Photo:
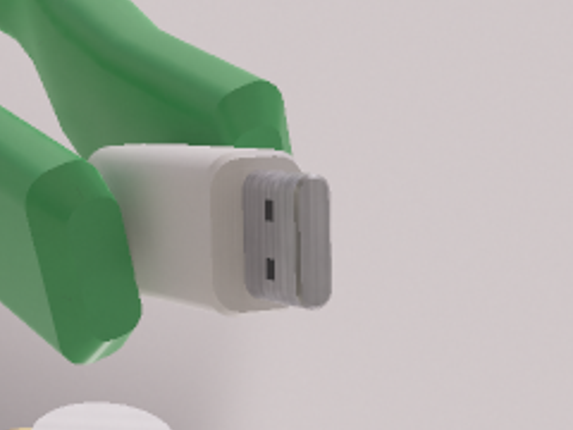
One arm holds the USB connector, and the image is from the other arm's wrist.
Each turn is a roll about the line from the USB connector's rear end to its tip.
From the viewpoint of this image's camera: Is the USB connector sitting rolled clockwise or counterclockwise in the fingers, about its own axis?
Clockwise
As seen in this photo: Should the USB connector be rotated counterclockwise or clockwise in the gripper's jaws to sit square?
Counterclockwise
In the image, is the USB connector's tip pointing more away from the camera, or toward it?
Toward
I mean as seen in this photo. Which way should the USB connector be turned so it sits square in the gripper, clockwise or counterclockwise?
Counterclockwise
